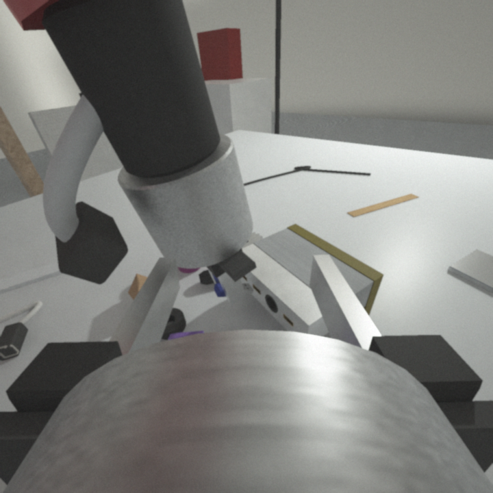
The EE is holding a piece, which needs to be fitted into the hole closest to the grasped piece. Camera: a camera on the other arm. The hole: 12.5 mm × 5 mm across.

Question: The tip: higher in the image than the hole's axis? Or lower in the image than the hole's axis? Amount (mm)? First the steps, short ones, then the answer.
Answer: Tip at (250, 288), hole at (256, 289)
Gap along the axis ≈ 4.6 mm
Pushed straight in, it lands at (254, 286)
Its miss has a component of 3.6 px toward the top of the picture
Scale that way ≈ 1.0 px/mm
Offset = 3.6 / 1.0 = 3.6 mm
So: higher, 3.6 mm

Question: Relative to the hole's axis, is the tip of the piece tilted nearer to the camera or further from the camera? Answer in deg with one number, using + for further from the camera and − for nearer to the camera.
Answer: 11

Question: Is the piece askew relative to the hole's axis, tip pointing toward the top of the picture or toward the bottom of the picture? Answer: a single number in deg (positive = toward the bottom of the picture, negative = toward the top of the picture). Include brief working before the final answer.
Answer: Tip at (250, 288)
30 mm back along its center line: (223, 289)
If it were straight, that would be at (224, 302)
The difference has a component of 11.5 px toward the top of the picture
At about 1.06 px/mm, that's 11.5 / 1.06 = 10.8 mm
Its rear end leans asin(10.8 / 30) = 21° that way, so its tip points toward the bottom of the picture
So: 21

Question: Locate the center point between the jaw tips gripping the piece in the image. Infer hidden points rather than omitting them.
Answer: (230, 291)

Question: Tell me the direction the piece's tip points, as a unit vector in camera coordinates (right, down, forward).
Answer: [0.87, 0.03, 0.49]

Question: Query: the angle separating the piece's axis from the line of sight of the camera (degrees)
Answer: 60°
